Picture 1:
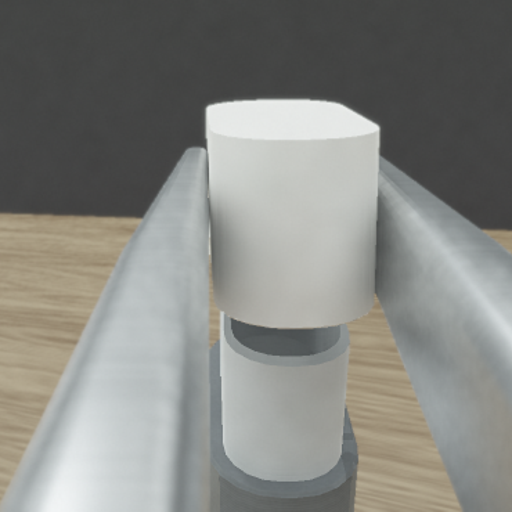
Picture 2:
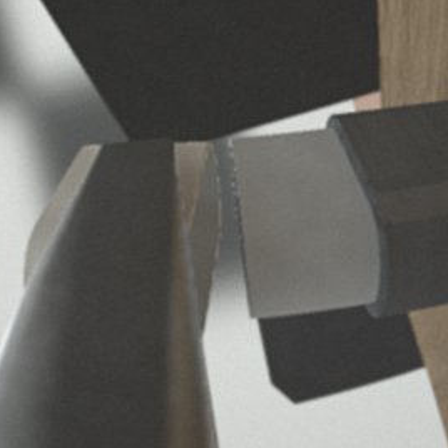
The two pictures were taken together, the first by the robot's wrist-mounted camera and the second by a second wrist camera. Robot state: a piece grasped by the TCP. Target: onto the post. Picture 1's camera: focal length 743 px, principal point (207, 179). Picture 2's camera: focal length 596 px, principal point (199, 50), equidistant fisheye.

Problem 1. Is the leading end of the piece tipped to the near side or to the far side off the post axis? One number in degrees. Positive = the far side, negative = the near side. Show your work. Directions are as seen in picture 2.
If it were straight, the piece would be seen about 92° from end-on
It's seen about 99° from end-on
Its tail end leans 99 - 92 = 7° to the far side, so its leading end points to the near side
Final answer: -7

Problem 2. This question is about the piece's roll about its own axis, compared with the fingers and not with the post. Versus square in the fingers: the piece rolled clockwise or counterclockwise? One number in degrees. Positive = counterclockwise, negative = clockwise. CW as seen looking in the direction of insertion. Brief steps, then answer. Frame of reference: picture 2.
Across its leading end, its midline runs from (198, 182) to (212, 284)
Square in the fingers, that would run from (198, 183) to (212, 283)
So it's rolled about 1° counterclockwise
Final answer: 1

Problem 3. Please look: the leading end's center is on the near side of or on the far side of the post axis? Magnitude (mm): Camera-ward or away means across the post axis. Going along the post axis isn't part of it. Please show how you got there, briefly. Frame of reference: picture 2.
Picture 2: leading end at (205, 237), post at (239, 221)
Picture 1: leading end at (282, 271), post at (279, 294)
Let g be the gap along the axis, d the offset away from picture 2's camera, and s the offset downward in picture 2
s ≈ 2.4 mm
In picture 2 it looks 6.6 mm out along the axis: 1.0 g + 0.02 d = 6.6
In picture 1 it looks 0.4 mm across the axis (right is positive): -0.69 d - 0.72 s = 0.4
Solving: g = 6.7 mm, d = -3.1 mm
Final answer: Near side, 3.1 mm

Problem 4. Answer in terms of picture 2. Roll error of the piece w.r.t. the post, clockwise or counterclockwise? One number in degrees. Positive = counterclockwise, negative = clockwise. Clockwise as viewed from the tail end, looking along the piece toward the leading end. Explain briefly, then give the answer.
Across its leading end, its midline runs from (198, 182) to (212, 284)
Matched to the post, that would run from (198, 183) to (212, 283)
So it's rolled about 1° counterclockwise
Final answer: 1

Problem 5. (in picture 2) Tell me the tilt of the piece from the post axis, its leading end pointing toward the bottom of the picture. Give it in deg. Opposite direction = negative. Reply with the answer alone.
4
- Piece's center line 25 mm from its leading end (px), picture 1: (283, 128)
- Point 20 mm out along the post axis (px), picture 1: (283, 191)
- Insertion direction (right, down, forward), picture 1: [0.00, 0.94, 0.35]
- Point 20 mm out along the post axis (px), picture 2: (137, 229)
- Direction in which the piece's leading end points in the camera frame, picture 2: [0.99, -0.07, -0.15]
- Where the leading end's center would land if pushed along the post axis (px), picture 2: (240, 233)
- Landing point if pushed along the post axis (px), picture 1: (281, 305)

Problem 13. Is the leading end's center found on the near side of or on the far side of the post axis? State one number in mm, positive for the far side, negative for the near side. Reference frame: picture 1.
-4.0
